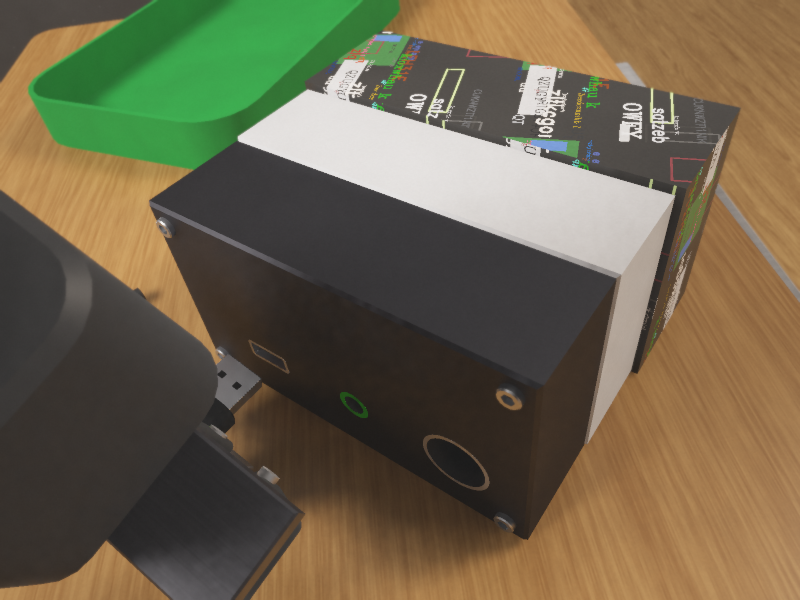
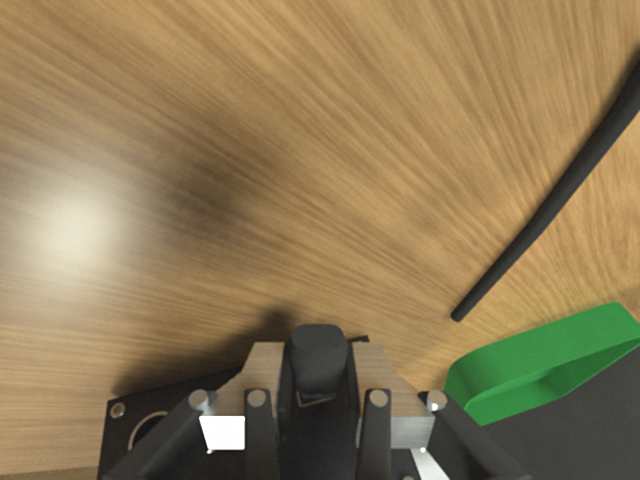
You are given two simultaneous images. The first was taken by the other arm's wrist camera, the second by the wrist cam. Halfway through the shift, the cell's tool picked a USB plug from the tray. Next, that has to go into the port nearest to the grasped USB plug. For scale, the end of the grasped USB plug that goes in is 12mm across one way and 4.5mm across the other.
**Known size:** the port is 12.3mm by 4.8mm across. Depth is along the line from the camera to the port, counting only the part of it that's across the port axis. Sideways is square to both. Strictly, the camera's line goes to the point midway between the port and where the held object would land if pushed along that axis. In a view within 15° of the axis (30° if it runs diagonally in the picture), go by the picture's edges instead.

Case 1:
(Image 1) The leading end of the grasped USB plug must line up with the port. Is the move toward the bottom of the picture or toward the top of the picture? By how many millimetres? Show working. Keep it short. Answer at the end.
Tip at [245, 369], port at [268, 356]
Gap along the axis ≈ 7.5 mm
Pushed straight in, it lands at [265, 351]
Its miss has a component of 6.4 px toward the top of the picture
Scale that way ≈ 3.67 px/mm
Offset = 6.4 / 3.67 = 1.7 mm
=> 1.7 mm down
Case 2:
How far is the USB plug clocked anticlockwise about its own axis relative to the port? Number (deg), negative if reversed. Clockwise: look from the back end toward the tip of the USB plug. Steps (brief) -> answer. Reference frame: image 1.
Across its tip, its midline runs from [229, 357] to [262, 382]
Matched to the port, that would run from [230, 360] to [261, 379]
So it's rolled about 15° clockwise
=> -15
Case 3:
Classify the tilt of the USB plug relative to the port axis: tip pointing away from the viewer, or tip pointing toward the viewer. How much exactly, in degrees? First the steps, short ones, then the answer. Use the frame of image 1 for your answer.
Tip at [245, 369]
10 mm back along its center line: [218, 395]
If it were straight, that would be at [218, 395]
The difference has a component of 0.0 px toward the viewer
At about 1.05 px/mm, that's 0.0 / 1.05 = 0.0 mm
Its back end leans asin(0.0 / 10) = 0° that way
=> 0°
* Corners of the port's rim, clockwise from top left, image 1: [250, 341], [283, 360], [287, 371], [255, 353]
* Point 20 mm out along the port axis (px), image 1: [215, 407]
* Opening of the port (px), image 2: [315, 394]
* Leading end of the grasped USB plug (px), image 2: [318, 392]
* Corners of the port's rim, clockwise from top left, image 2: [298, 392], [328, 384], [331, 396], [301, 404]
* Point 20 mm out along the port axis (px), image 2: [314, 376]
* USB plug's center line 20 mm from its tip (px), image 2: [318, 373]
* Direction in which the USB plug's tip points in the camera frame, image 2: [0.00, 0.65, 0.76]
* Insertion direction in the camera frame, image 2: [0.00, 0.65, 0.76]
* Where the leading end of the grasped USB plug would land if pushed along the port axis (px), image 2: [318, 398]
